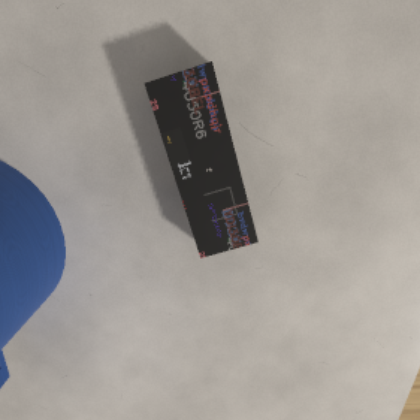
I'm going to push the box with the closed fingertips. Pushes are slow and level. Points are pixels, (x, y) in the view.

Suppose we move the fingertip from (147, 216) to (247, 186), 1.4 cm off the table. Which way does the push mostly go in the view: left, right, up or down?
right

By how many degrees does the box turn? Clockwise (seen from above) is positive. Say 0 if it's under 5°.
-47
